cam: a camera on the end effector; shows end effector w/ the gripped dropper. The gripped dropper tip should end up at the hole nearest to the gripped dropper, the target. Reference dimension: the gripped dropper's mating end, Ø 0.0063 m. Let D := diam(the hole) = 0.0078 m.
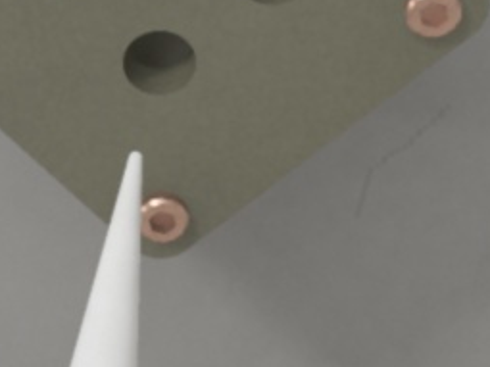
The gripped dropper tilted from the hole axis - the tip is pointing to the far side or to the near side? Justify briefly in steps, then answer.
If it were straight, the gripped dropper would be seen about 34° from end-on
It's seen about 42° from end-on
Its rear end leans 42 - 34 = 8° to the far side, so its tip points to the near side
So: Near side

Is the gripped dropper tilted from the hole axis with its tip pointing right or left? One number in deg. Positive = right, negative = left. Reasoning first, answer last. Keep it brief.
Tip at x=136, y=156
20 mm back along its center line: x=112, y=315
If it were straight, that would be at x=137, y=290
The difference has a component of 26.3 px left
At about 11.78 px/mm, that's 26.3 / 11.78 = 2.2 mm
Its rear end leans asin(2.2 / 20) = 6° that way, so its tip points right
So: 6

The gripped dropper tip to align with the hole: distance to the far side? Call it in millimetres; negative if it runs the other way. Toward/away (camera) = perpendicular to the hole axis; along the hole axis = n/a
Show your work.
Tip at x=136, y=156, hole at x=159, y=63
Gap along the axis ≈ 12.5 mm
Pushed straight in, it lands at x=135, y=90
Its miss has a component of 26.5 px to the far side
Scale that way ≈ 8.28 px/mm
Offset = 26.5 / 8.28 = 3.2 mm
So: -3.2

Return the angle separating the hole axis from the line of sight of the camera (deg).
30°

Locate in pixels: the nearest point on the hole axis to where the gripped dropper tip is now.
x=162, y=128
